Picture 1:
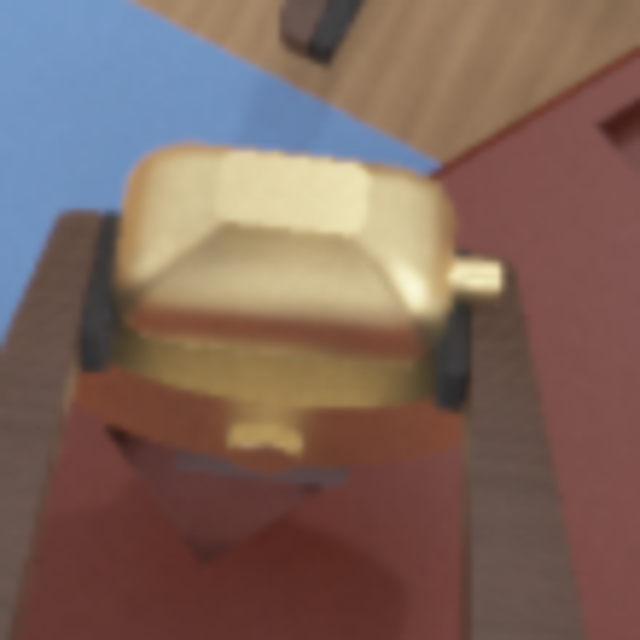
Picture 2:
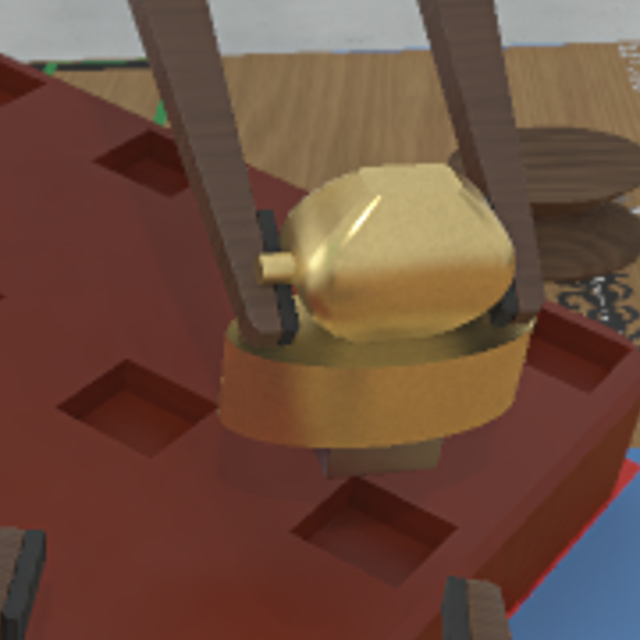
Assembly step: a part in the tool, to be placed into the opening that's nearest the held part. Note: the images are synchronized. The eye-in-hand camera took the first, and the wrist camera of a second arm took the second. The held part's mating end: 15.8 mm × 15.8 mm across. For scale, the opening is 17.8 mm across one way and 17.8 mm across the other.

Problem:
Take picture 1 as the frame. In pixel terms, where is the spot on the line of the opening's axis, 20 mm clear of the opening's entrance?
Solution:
[225, 368]
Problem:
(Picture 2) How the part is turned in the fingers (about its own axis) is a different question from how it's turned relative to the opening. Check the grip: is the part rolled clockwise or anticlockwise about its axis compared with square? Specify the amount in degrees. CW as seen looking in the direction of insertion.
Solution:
0°
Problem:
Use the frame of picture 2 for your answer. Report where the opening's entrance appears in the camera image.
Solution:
[374, 529]
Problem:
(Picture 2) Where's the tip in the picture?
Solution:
[362, 438]
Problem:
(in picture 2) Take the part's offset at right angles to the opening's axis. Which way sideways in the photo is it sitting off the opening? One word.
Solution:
left
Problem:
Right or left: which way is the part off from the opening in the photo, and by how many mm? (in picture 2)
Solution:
Left, 4.4 mm
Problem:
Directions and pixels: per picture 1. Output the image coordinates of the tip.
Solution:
[268, 404]
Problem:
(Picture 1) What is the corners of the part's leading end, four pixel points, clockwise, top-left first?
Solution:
[198, 324], [354, 342], [341, 486], [180, 468]
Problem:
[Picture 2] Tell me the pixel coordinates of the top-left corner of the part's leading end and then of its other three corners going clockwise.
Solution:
[294, 409], [396, 399], [432, 468], [326, 479]
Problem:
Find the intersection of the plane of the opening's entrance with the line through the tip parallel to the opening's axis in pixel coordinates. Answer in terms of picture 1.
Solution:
[267, 465]
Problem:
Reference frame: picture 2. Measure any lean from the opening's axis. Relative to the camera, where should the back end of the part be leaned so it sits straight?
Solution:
Away from the camera
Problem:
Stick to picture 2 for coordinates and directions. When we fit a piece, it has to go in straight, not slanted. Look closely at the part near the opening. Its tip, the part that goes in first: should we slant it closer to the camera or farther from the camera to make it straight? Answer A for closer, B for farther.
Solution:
A
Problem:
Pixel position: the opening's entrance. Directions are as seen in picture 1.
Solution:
[227, 449]
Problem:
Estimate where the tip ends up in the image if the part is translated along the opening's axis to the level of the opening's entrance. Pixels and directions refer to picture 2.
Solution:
[343, 525]
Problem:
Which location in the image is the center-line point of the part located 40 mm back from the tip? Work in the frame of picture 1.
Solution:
[292, 193]
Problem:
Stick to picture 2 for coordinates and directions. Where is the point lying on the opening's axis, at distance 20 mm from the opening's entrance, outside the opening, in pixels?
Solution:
[400, 416]
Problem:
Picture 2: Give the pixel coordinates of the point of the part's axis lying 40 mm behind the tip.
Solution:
[410, 180]
